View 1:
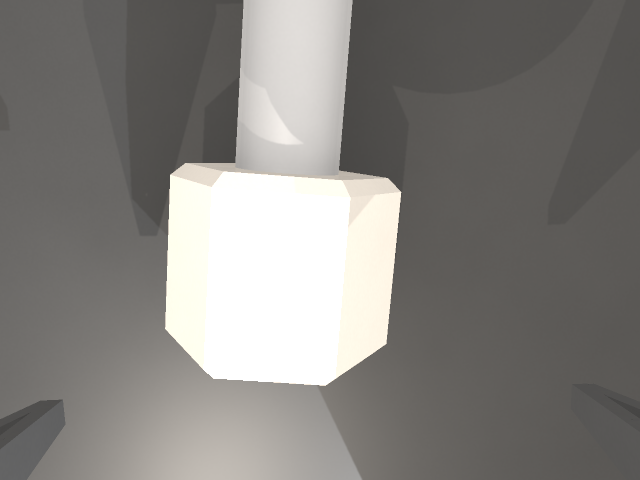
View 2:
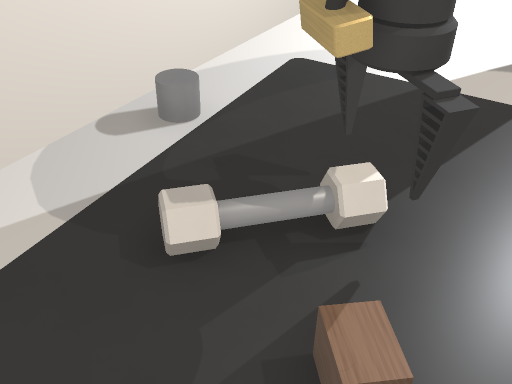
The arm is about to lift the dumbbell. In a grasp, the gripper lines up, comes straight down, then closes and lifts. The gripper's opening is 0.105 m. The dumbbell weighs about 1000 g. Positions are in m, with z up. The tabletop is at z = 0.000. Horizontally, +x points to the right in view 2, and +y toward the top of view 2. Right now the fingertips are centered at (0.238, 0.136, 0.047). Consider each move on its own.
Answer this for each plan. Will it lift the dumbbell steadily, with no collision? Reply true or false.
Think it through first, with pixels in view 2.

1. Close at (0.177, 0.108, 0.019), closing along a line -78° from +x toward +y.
Open fingertips: (291, 173) and (327, 246)
Their height above the table: 0.019 m
Way in: clear.
The fingers overlap it by 0.016 m from their tips.
Width at the pads: 0.023 m
Once gripped, the pads press on it head-on.
Weight: about 1000 g
Center of mass: (273, 207), 0.030 m horizontally from the middle of where it's gripped
That's more twist than the pads can resist.
Answer: false

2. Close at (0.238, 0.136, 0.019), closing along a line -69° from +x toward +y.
Open fingertips: (345, 159) and (405, 224)
Their height above the table: 0.019 m
Way in: clear.
The fingers overlap it by 0.024 m from their tips.
They meet a corner or a slope.
That's too steep for friction to hold.
Answer: false

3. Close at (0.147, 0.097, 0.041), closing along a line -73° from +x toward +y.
Open fingertips: (255, 159) and (296, 233)
Their height above the table: 0.041 m
Way in: clear.
Between the pads: nothing. They close 0.006 m short of it.
Answer: false

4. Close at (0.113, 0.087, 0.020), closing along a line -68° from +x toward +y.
Open fingertips: (211, 186) and (254, 261)
Their height above the table: 0.020 m
Way in: clear.
The fingers overlap it by 0.015 m from their tips.
Width at the pads: 0.024 m
Once gripped, the pads press on it about 5° from head-on.
Weight: about 1000 g
Center of mass: (273, 207), 0.038 m horizontally from the middle of where it's gripped
That's more twist than the pads can resist.
Answer: false

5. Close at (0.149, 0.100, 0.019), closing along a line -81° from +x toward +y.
Open fingertips: (265, 178) and (287, 254)
Their height above the table: 0.019 m
Way in: clear.
The fingers overlap it by 0.017 m from their tips.
Width at the pads: 0.024 m
Once gripped, the pads press on it about 5° from head-on.
Weight: about 1000 g
Center of mass: (273, 207), 0.001 m horizontally from the middle of where it's gripped
The pads can hold that.
Answer: true

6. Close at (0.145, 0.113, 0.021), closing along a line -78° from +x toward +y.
Open fingertips: (256, 168) and (285, 240)
Their height above the table: 0.021 m
Way in: clear.
The fingers overlap it by 0.014 m from their tips.
Width at the pads: 0.023 m
Once gripped, the pads press on it head-on.
Weight: about 1000 g
Center of mass: (273, 207), 0.001 m horizontally from the middle of where it's gripped
The pads can hold that.
Answer: true
